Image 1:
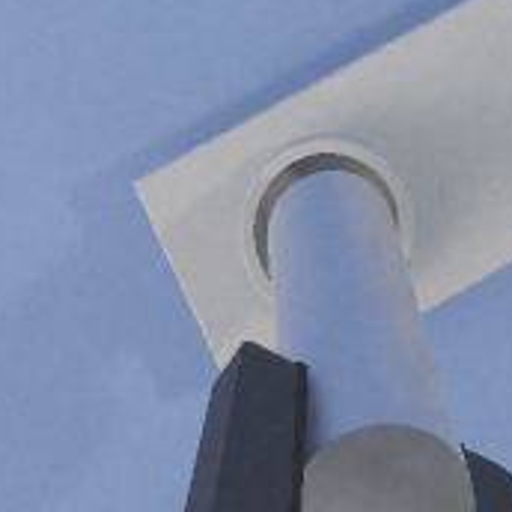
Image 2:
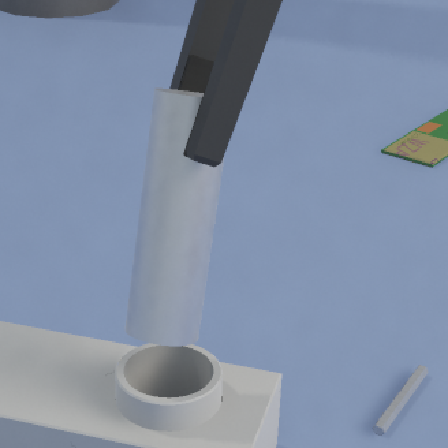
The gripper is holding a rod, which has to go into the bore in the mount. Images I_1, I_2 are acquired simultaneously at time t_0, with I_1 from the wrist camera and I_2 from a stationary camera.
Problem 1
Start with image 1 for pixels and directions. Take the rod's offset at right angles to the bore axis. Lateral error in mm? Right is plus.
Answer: 1 mm
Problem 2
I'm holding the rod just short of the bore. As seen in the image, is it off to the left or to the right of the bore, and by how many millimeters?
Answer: To the right, 1 mm
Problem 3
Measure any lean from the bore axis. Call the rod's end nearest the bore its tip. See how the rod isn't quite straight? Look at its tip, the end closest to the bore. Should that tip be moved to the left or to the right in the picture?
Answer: Right
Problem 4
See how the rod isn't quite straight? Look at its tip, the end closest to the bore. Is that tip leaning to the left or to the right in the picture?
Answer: Left
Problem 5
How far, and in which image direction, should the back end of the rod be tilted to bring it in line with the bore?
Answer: 6° to the left
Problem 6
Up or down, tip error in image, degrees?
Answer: Up 17°
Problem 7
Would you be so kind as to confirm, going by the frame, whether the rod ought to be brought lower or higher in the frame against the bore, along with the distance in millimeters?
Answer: Lower, 1 mm
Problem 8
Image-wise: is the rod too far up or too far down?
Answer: Too far up
